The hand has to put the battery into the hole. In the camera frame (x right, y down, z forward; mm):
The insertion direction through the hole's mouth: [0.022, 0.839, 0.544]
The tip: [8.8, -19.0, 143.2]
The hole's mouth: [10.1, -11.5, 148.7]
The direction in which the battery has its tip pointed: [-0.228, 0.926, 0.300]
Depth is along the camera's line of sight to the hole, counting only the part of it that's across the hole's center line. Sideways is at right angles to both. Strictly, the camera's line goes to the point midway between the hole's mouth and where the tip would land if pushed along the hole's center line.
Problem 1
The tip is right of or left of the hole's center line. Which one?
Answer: left

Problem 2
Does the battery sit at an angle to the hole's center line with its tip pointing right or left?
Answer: left

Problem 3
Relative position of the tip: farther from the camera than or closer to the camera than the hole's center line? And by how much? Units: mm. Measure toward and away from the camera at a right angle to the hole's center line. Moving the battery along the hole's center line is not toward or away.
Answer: 0.6 mm closer

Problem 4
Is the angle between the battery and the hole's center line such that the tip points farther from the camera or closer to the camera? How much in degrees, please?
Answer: 16° closer
